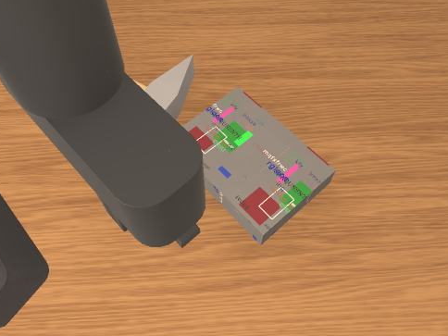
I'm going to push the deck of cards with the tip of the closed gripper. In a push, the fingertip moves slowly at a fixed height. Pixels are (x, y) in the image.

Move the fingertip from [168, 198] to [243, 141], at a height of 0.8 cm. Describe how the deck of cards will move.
It slides, and turns clockwise by about 20° (seen from above).
